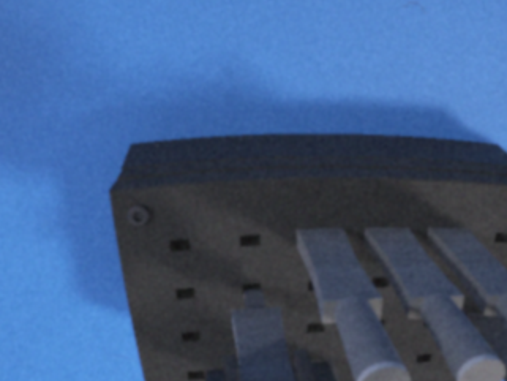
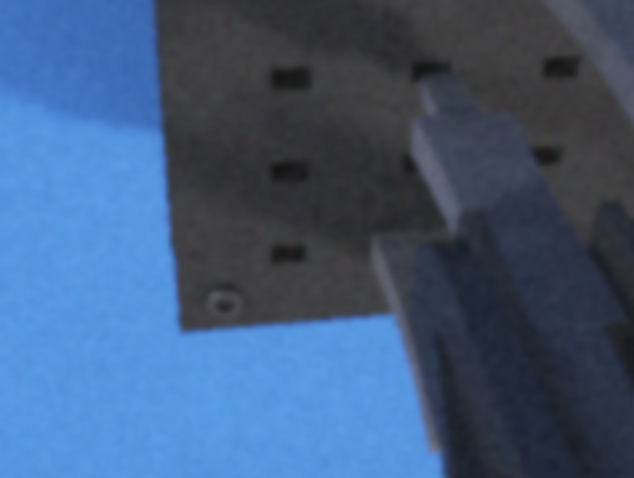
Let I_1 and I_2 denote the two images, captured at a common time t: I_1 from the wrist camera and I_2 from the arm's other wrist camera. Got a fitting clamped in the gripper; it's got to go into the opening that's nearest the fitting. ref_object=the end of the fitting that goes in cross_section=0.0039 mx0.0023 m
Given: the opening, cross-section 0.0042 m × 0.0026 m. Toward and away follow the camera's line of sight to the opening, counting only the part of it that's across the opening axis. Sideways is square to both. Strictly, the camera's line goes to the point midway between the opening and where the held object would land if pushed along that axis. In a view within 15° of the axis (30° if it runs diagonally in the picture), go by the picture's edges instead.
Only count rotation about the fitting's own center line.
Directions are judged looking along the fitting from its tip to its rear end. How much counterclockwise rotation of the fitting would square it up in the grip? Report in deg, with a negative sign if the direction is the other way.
0
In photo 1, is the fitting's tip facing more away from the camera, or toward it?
Away
